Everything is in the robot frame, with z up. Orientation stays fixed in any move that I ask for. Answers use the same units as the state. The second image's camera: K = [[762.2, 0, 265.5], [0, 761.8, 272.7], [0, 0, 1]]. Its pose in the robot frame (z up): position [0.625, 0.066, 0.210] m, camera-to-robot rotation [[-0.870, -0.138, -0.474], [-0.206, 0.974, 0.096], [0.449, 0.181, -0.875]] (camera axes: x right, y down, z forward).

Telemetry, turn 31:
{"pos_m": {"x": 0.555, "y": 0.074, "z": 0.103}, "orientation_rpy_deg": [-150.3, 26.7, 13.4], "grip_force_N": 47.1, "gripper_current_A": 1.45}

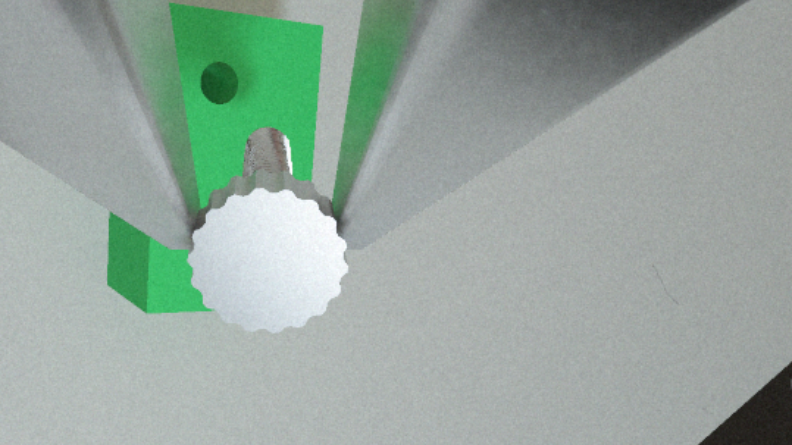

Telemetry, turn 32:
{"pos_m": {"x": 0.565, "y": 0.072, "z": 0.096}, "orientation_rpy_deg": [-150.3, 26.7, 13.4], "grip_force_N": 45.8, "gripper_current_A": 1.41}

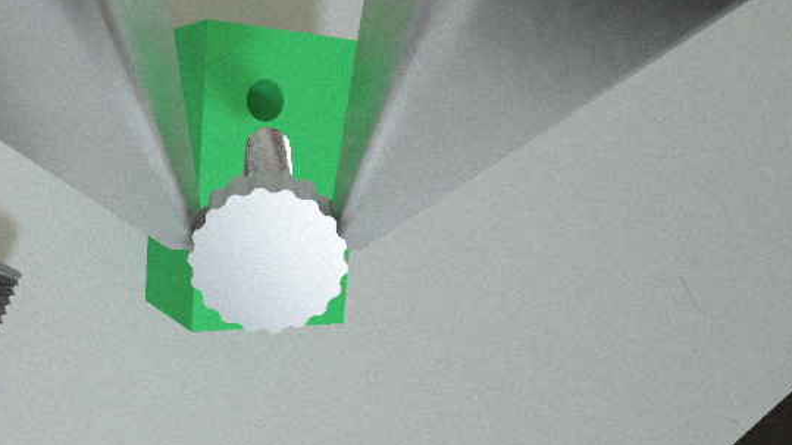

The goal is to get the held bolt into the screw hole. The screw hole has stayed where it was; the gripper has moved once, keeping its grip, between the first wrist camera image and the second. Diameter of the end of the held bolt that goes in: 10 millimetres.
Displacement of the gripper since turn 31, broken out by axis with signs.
{"x": 0.010, "y": -0.002, "z": -0.007}
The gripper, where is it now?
{"x": 0.565, "y": 0.072, "z": 0.096}
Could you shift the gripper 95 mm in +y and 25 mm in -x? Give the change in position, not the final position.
{"x": -0.025, "y": 0.095, "z": 0.000}
